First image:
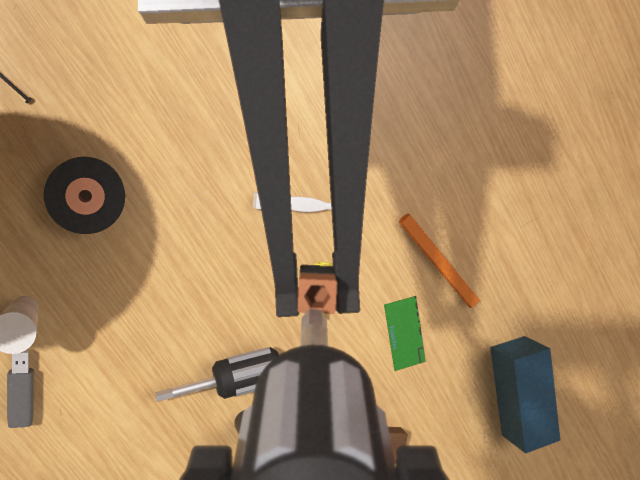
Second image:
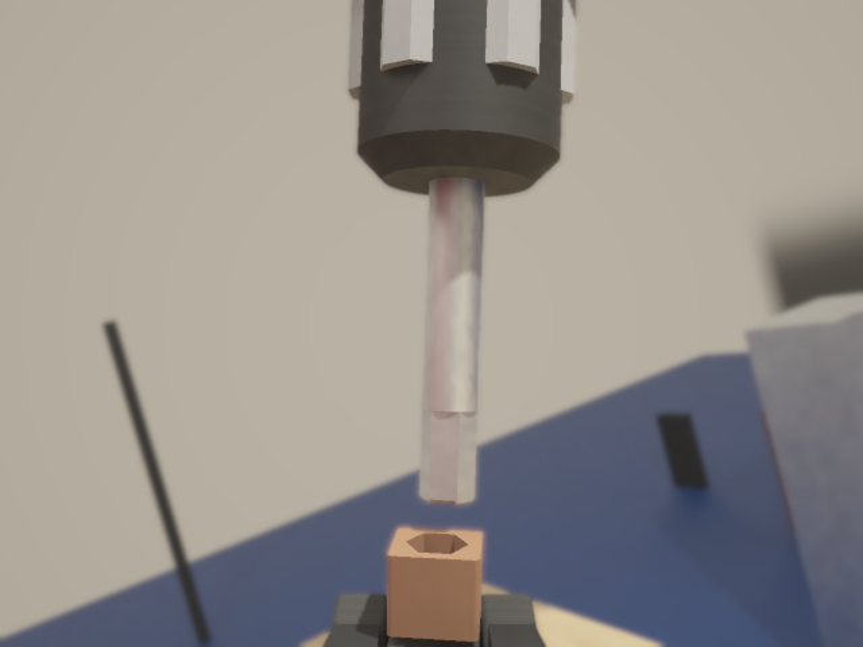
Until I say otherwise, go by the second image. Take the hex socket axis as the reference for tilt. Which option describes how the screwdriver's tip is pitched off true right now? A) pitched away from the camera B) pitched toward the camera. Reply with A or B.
B
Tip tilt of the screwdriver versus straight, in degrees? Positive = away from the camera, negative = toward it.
-9°
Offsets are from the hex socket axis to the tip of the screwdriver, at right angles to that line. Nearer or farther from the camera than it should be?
farther
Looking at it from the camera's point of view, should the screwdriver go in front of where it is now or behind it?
front
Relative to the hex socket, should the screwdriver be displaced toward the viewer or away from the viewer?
Toward the viewer
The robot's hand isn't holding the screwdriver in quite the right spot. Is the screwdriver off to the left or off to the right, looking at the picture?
It's off to the right.
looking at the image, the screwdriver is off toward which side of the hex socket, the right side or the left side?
the right side
